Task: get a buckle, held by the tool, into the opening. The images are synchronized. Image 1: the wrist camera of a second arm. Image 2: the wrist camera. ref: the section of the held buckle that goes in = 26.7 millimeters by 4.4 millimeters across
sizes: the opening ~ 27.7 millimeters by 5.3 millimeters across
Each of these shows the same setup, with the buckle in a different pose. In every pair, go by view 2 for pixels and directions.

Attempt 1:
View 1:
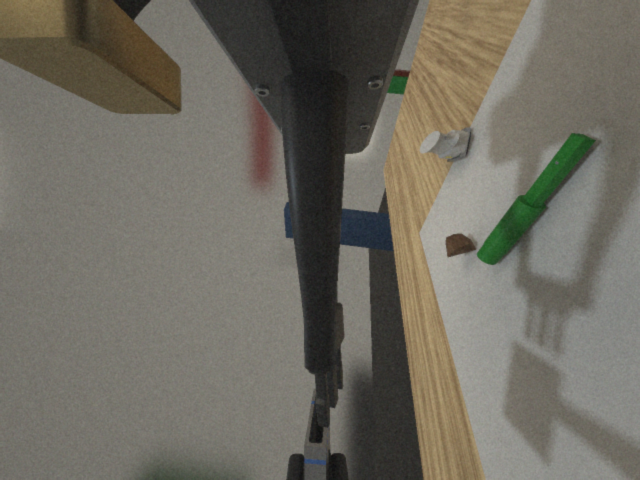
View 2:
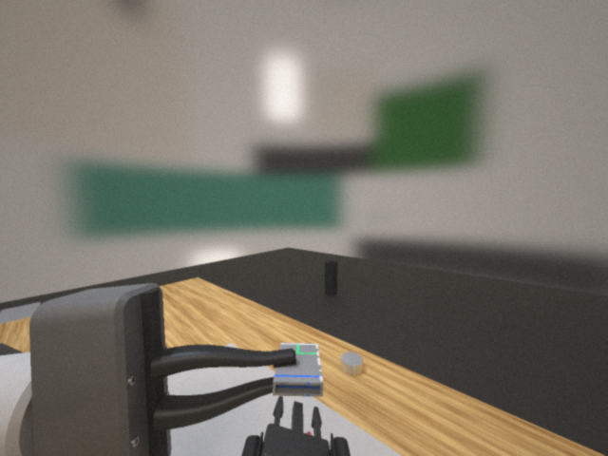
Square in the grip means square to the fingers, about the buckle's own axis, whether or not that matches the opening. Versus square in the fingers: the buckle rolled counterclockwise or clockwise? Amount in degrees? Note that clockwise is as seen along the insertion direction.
14.3 degrees clockwise
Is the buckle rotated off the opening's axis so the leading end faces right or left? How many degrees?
0.0 degrees
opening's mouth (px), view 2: (298, 389)
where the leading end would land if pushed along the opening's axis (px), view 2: (297, 399)
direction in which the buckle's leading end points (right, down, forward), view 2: [-0.01, 0.10, 0.99]

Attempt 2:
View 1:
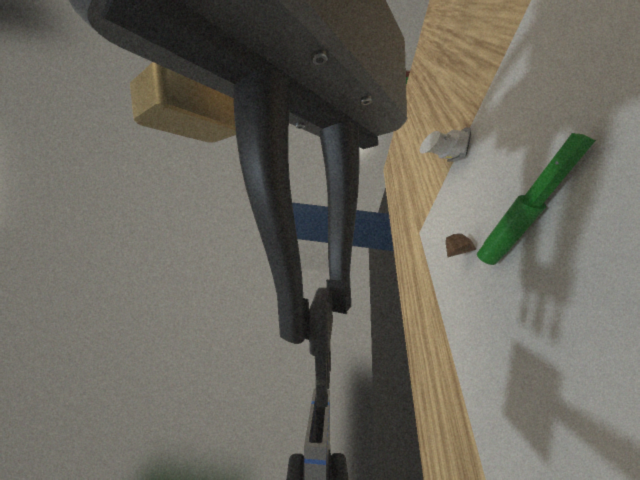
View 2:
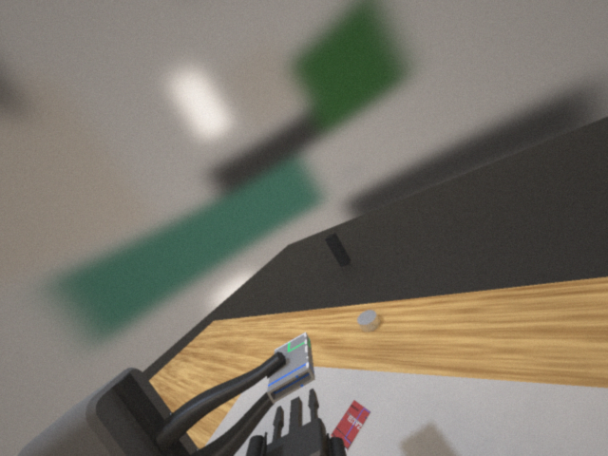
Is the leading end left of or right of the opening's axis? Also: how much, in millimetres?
3.6 mm right
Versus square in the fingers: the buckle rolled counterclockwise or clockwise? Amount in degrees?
29.4 degrees counterclockwise
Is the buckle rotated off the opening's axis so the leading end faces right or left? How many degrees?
1.7 degrees right
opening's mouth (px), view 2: (291, 386)
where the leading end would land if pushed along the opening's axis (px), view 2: (296, 387)
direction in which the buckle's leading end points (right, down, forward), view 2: [0.00, 0.02, 1.00]
